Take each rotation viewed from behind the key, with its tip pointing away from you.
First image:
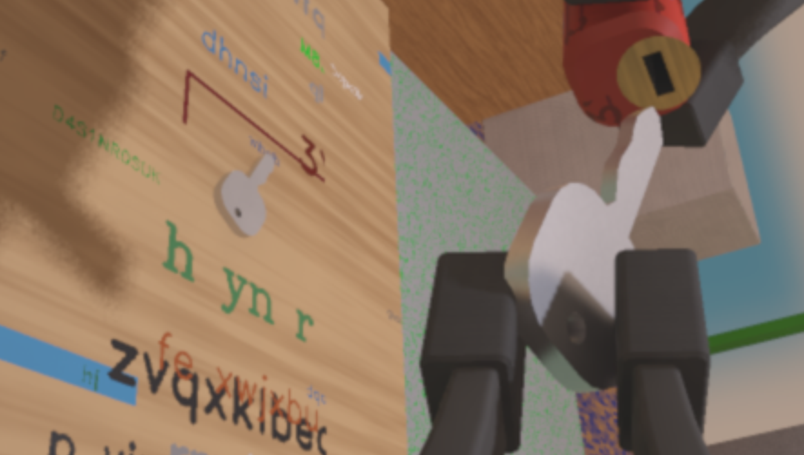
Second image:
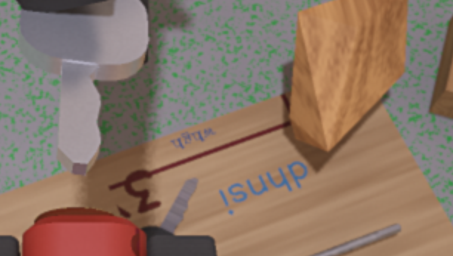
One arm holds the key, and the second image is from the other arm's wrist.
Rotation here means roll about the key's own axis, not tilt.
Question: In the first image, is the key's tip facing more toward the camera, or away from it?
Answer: Away

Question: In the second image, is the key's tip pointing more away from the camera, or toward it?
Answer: Toward

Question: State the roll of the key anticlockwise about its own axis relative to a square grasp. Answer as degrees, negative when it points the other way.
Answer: 30.0
